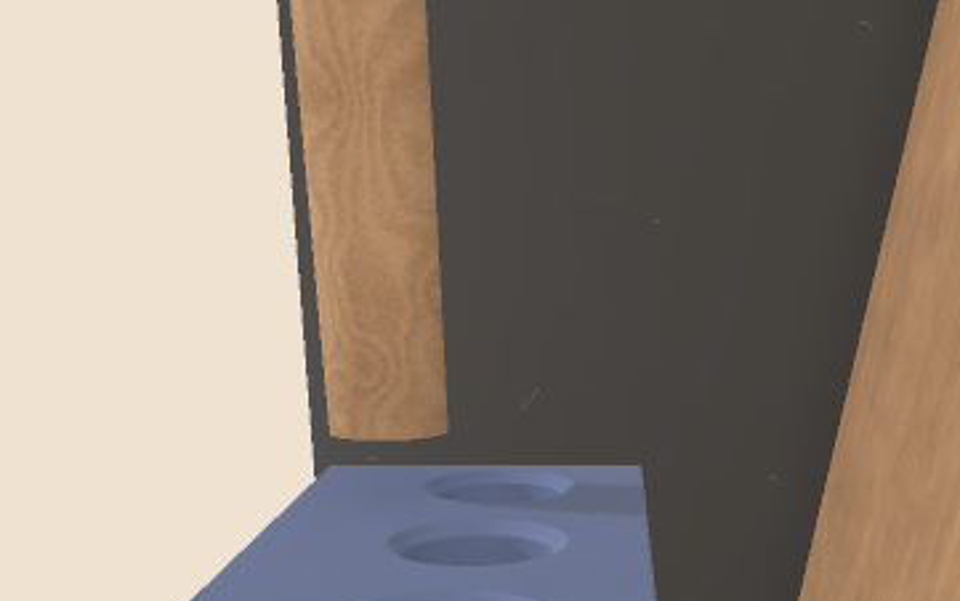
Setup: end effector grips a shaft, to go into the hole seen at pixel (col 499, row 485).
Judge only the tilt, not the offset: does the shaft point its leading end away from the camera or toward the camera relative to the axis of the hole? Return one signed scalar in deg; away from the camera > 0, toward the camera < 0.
-2

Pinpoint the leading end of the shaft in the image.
x=389, y=431

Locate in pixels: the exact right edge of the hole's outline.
x=562, y=483

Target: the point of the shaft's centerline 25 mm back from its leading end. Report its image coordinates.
x=377, y=268

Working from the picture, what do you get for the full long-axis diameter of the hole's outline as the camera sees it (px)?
129 px

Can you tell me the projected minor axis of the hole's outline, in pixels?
28 px

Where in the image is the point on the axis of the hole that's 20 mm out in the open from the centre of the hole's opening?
x=494, y=361

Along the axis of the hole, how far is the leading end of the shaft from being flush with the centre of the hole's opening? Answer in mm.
8.9 mm

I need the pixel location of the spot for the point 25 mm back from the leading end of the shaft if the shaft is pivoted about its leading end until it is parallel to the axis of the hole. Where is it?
x=376, y=268
